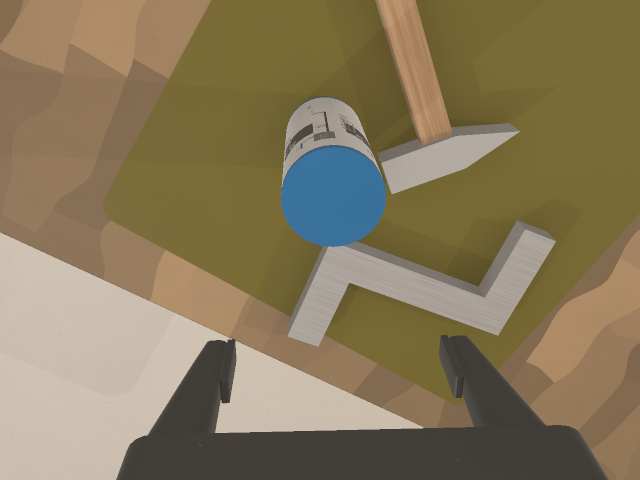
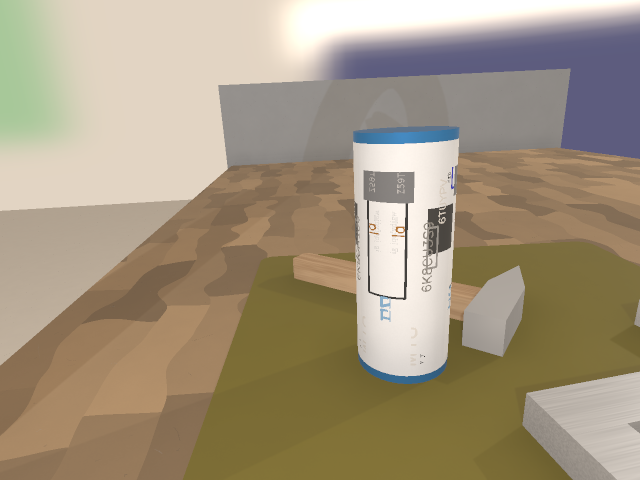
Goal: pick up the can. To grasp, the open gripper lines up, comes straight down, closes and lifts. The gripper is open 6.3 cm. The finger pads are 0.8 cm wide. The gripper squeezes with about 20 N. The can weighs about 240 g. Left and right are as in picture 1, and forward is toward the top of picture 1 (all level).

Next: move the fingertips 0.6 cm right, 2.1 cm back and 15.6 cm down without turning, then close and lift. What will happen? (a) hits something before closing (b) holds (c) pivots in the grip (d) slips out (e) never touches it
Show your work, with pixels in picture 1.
Open fingertips: [276, 222] and [388, 220]
Their height above the table: 10.7 cm
Way in: clear.
The fingers overlap it by 2.7 cm from their tips.
They meet a corner or a slope.
That's too steep for friction to hold.
Answer: d

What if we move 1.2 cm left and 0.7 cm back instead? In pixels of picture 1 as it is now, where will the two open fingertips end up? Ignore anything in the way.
[197, 368] and [398, 364]

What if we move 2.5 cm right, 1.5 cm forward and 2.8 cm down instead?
[315, 264] and [498, 261]

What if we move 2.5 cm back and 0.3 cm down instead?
[241, 408] and [431, 403]
